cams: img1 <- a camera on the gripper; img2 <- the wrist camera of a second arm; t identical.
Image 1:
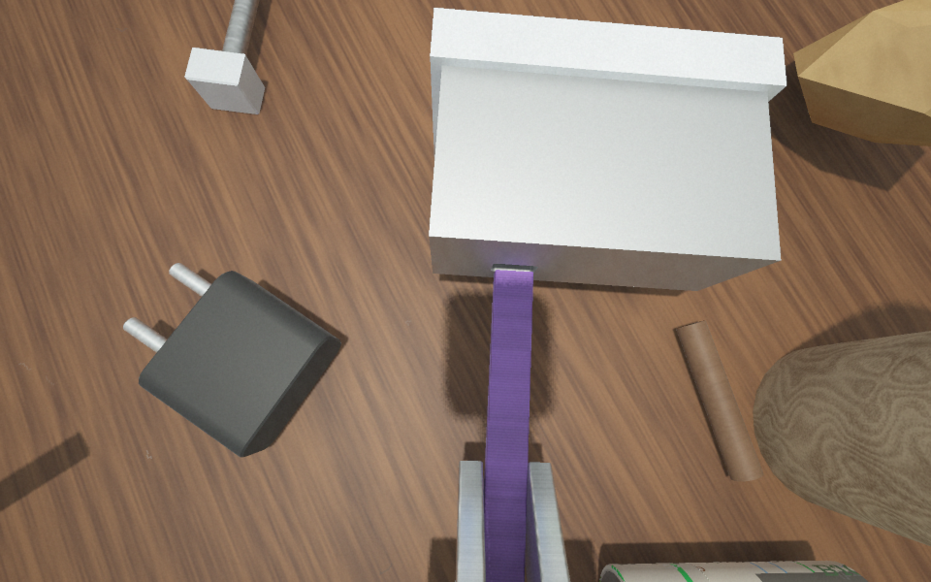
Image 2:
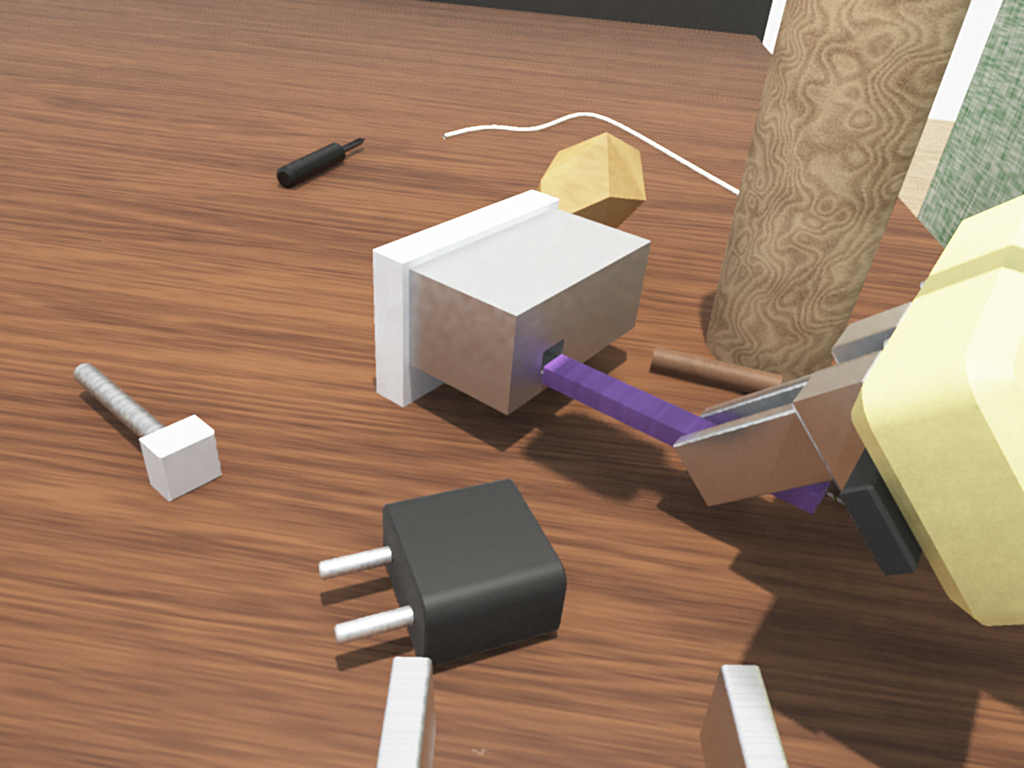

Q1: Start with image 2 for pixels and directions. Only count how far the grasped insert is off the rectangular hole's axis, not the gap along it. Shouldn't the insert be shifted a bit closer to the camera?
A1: Yes

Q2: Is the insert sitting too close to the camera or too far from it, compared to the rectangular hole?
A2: Too far

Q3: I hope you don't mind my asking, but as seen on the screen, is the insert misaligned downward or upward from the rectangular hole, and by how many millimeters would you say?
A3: Downward, 3.6 mm

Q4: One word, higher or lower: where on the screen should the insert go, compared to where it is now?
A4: higher

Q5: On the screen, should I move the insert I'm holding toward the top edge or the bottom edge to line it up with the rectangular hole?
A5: top
